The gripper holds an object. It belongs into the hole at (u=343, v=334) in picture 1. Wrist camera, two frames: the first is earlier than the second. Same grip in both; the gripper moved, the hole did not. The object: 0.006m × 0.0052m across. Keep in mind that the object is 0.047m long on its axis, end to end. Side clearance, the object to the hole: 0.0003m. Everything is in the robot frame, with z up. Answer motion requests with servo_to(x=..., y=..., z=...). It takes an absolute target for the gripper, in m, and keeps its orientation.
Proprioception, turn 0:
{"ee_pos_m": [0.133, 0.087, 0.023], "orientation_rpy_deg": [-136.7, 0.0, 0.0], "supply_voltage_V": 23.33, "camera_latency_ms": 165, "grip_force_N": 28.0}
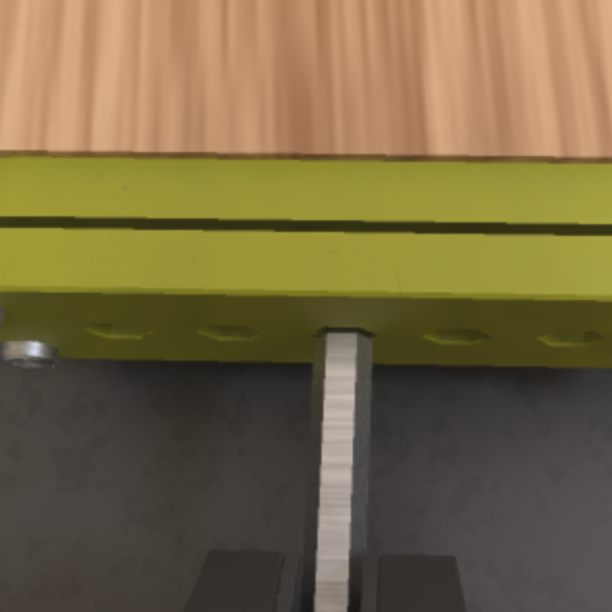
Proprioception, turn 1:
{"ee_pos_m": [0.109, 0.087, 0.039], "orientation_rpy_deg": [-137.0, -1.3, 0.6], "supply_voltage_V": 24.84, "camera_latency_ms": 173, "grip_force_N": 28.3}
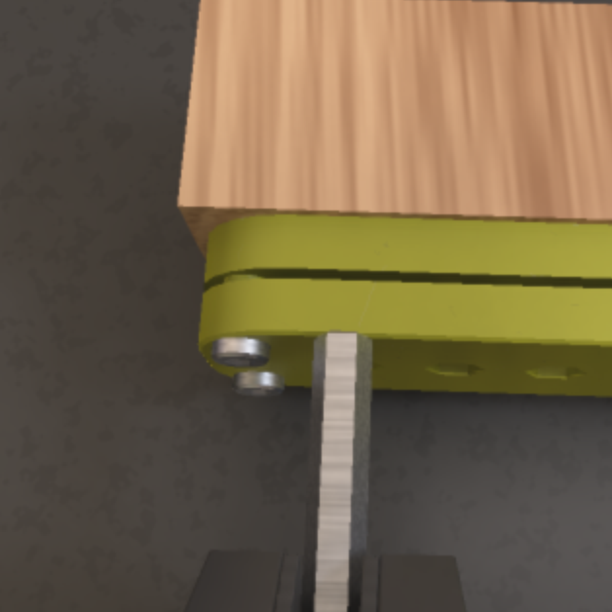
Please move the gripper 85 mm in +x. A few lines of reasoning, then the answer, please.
Now at [0.109, 0.087, 0.039]
Move by [0.085, 0.000, 0.000]
x: 0.109 + 0.085 = 0.194
y: 0.087 + 0.000 = 0.087
z: 0.039 + 0.000 = 0.039
Answer: servo_to(x=0.194, y=0.087, z=0.039)
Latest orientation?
[-137.0, -1.3, 0.6]
